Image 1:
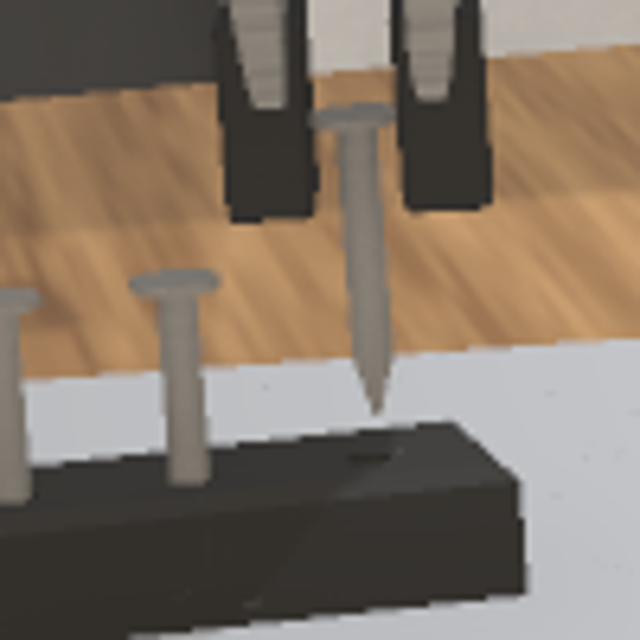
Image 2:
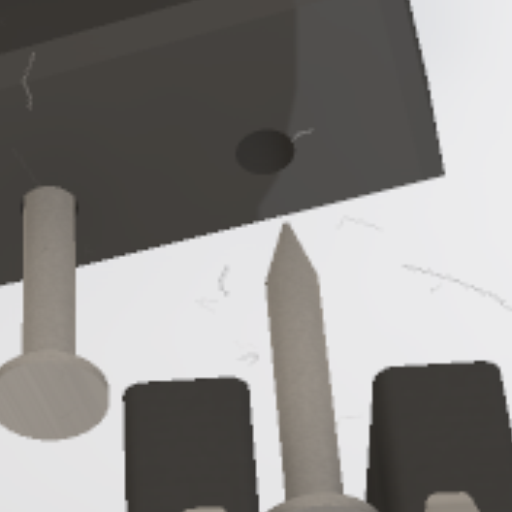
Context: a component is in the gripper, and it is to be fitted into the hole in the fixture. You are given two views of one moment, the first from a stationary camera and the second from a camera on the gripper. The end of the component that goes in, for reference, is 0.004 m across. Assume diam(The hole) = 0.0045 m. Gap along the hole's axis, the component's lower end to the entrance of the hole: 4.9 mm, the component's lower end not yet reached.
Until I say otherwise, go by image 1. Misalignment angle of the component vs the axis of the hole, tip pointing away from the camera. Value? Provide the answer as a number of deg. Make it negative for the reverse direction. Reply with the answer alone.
0

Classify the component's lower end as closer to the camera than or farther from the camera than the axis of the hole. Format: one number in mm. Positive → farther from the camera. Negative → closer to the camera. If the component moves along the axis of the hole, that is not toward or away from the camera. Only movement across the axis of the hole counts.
-3

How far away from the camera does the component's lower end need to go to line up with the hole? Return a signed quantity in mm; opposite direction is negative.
3
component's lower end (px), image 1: (377, 416)
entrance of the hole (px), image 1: (368, 458)
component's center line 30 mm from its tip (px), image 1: (354, 112)
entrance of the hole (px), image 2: (265, 152)
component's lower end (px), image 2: (286, 225)
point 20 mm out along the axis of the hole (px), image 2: (284, 348)
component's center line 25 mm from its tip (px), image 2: (313, 485)
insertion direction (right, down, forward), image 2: [-0.03, -0.83, 0.56]
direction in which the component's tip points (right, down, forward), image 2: [-0.03, -0.83, 0.56]
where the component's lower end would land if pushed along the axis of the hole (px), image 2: (281, 180)
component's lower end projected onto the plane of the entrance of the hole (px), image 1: (381, 465)
